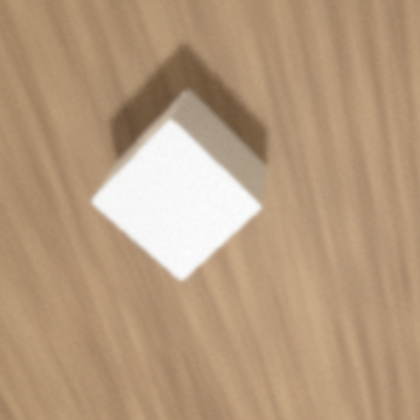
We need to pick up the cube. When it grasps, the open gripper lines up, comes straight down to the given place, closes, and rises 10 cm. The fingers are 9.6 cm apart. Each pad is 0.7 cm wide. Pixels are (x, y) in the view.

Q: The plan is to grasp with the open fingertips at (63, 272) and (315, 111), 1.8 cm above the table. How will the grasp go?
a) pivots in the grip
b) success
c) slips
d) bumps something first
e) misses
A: b
